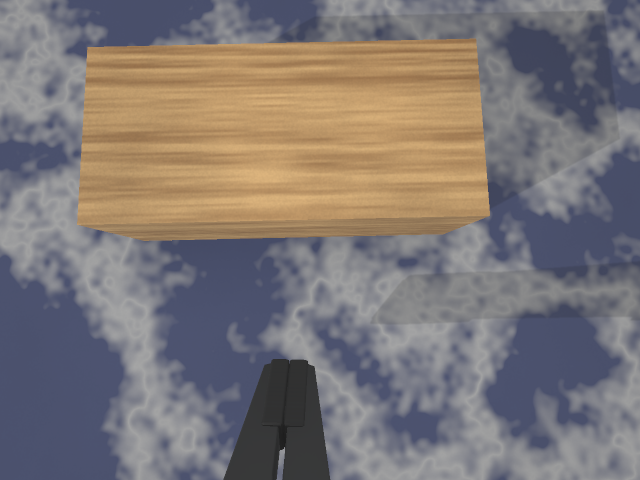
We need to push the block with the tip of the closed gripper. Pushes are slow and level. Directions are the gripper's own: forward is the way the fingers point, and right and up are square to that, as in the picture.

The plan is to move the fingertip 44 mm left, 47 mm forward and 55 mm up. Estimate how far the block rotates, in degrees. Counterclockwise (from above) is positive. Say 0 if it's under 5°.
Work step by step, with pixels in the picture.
The push goes from (290, 372) to (182, 172).
In the picture, it goes mostly up.
The center of mass is at (288, 152).
The push's line passes left of the center of mass.
Pushing up, left of the center of mass, turns it clockwise.
Answer: -22
